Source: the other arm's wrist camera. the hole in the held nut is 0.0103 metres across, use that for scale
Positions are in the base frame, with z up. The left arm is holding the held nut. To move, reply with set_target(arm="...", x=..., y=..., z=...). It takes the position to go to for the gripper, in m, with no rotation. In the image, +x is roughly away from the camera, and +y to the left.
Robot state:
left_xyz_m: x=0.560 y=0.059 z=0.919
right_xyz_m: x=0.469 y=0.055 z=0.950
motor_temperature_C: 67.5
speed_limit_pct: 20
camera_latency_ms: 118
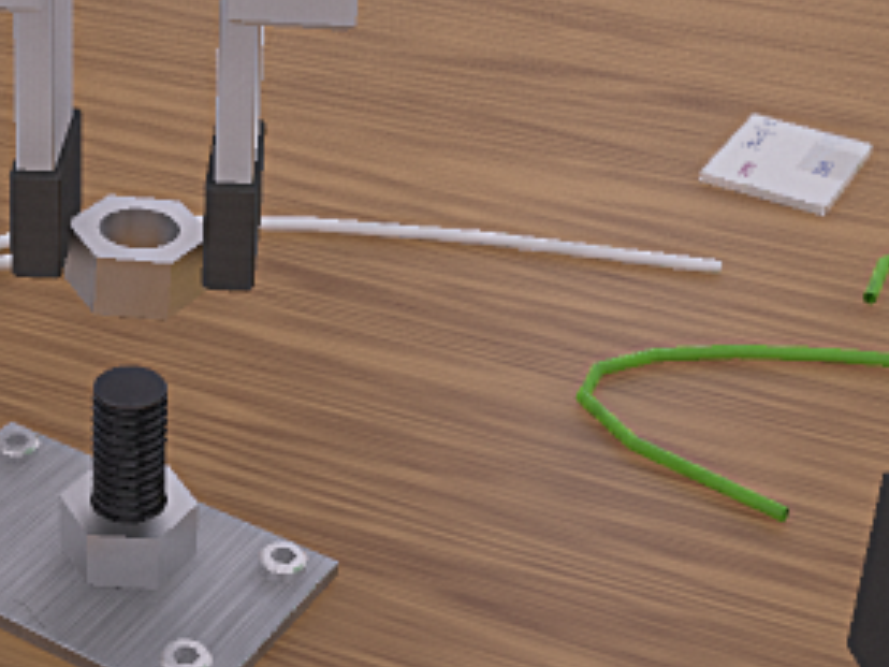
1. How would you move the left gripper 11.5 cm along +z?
set_target(arm="left", x=0.560, y=0.059, z=1.034)
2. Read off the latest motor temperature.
67.5 C
